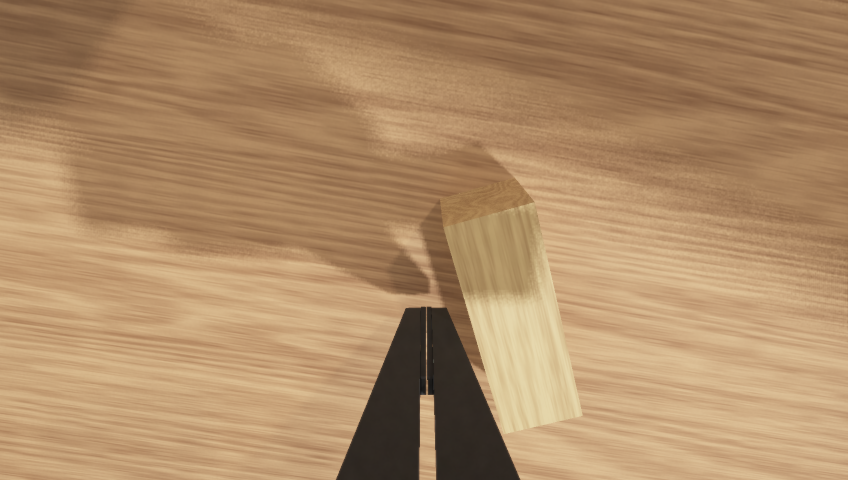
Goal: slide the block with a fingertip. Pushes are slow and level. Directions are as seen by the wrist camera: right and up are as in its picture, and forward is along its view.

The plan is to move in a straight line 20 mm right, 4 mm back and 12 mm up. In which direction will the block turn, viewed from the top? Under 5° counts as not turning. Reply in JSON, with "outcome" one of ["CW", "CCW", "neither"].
{"outcome": "CW"}

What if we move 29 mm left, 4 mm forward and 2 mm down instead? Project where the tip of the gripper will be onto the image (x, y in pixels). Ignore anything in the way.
(328, 317)

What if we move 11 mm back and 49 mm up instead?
(426, 137)
